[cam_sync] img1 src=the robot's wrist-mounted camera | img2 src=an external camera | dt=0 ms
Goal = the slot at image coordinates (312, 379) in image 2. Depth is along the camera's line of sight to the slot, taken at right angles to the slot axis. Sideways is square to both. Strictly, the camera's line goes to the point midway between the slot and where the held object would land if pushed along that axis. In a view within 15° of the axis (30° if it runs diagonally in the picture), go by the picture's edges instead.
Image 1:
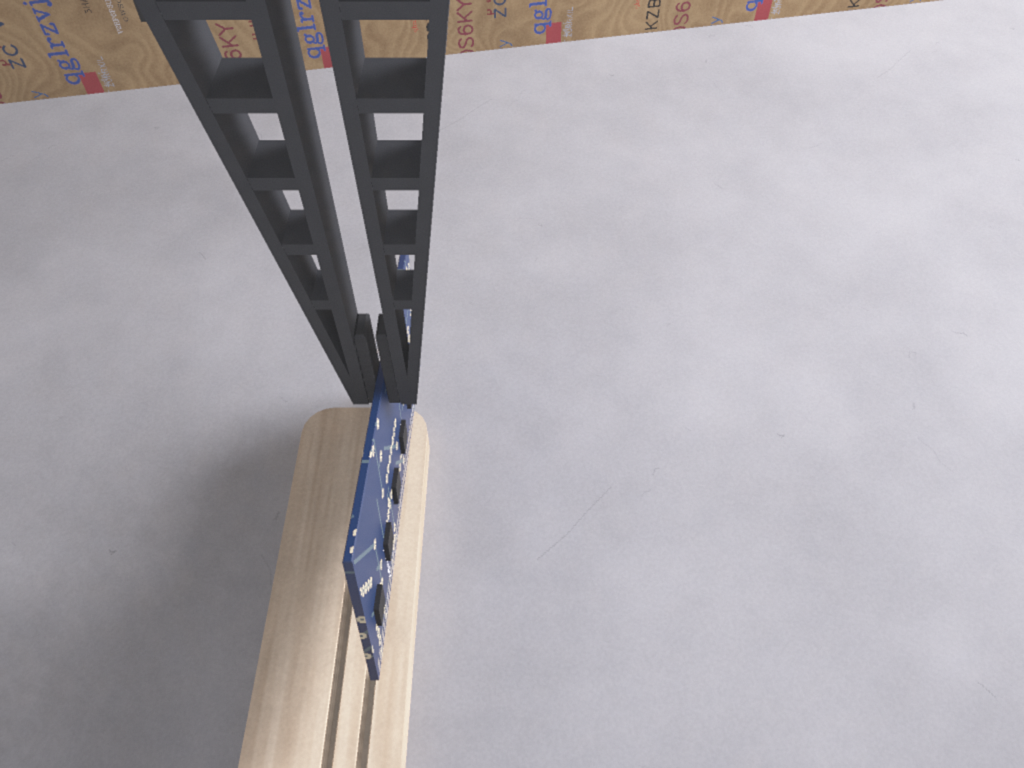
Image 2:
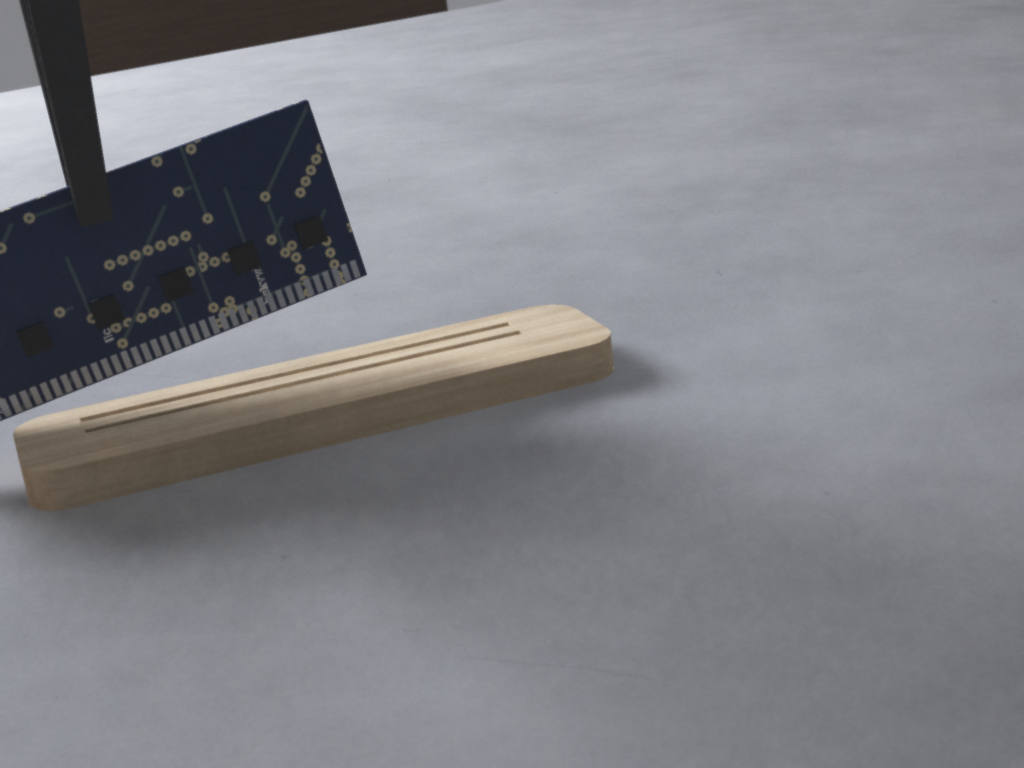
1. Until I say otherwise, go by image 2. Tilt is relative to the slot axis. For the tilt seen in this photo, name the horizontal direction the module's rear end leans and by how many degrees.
Left, 10°
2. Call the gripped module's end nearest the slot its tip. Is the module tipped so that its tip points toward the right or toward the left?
Its tip points toward the right.
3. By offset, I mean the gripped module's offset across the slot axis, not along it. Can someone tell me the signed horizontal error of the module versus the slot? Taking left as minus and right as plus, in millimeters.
-28.2 mm
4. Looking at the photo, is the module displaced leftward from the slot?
Yes
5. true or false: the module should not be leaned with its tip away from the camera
true
